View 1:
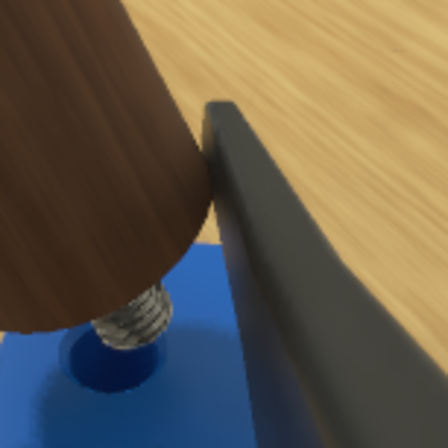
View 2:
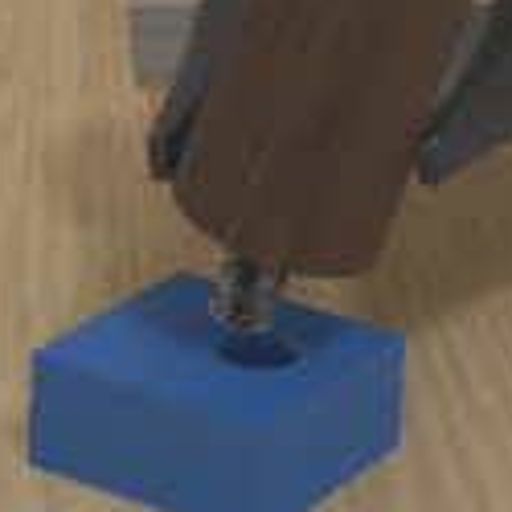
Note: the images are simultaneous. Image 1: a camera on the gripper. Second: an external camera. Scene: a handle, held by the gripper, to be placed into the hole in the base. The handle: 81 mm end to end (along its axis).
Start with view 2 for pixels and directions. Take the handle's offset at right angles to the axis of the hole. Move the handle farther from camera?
No

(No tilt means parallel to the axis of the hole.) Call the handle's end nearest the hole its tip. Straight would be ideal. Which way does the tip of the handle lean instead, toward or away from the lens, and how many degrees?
Away from the lens, 5°

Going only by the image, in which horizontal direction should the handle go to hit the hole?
Rightward

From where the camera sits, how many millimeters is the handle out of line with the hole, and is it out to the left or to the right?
3 mm, to the left

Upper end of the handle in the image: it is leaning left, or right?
right

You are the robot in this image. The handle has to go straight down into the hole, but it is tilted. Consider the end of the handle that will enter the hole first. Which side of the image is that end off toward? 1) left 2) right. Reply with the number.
1

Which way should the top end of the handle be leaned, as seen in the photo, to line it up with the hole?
Left
